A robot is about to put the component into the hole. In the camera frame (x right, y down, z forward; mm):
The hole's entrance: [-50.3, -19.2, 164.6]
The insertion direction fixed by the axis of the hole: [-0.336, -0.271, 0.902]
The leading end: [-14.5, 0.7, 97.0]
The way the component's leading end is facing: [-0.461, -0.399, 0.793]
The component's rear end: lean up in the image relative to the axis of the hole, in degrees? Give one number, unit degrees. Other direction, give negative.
-9

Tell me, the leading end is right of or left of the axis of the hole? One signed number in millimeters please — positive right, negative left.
10

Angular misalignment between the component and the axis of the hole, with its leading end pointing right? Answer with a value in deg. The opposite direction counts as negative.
-8
